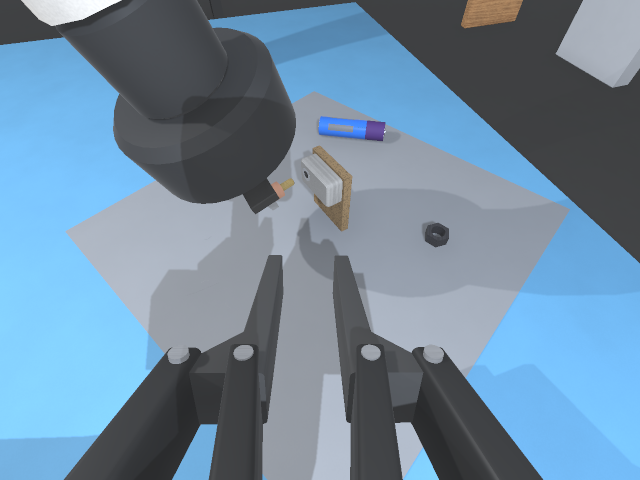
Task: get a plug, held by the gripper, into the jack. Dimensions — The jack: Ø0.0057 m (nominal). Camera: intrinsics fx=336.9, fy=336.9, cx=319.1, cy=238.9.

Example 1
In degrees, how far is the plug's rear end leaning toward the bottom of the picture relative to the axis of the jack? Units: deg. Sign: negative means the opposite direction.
8
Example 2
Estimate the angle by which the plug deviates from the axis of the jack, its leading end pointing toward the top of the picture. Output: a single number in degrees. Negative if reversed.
8
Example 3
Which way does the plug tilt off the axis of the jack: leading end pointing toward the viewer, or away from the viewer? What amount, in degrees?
Can't tell exactly from this view: somewhere between 10° toward and 22° away. A closer look or another angle would help.
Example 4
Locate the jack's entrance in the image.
[306, 174]
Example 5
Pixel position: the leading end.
[292, 180]
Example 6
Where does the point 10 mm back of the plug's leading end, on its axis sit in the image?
[281, 187]
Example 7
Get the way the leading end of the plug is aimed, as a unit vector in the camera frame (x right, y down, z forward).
[0.80, -0.55, 0.24]
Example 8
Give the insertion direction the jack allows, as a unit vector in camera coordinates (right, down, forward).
[0.84, -0.43, 0.33]
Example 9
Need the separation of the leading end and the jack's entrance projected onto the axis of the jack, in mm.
11.2
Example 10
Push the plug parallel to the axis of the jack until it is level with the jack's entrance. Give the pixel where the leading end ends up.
[306, 175]
